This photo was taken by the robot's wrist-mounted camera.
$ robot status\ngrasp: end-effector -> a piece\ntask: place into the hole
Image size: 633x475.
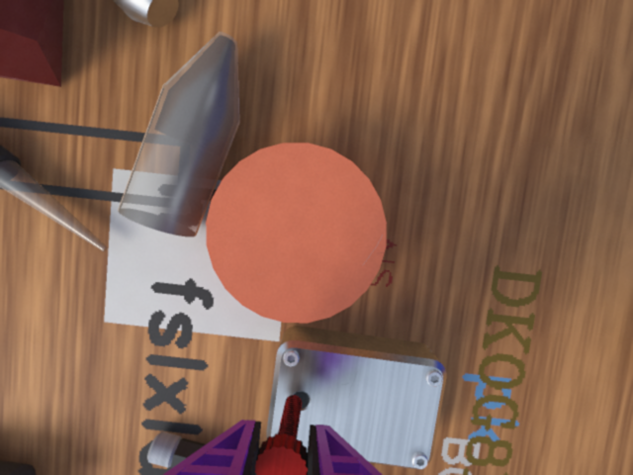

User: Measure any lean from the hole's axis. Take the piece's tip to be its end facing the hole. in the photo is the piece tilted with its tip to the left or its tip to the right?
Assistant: right

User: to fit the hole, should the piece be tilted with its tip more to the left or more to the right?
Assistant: left

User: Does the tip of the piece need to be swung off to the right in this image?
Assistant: No.

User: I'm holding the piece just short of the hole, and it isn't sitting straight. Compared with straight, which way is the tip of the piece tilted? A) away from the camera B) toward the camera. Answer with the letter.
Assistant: B

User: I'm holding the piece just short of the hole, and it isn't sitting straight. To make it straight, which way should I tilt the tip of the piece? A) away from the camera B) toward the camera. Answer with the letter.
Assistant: A

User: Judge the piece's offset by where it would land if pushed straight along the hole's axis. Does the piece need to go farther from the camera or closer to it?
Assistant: Farther from the camera, by 1.4 mm.

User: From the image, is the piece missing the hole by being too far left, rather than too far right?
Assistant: Yes
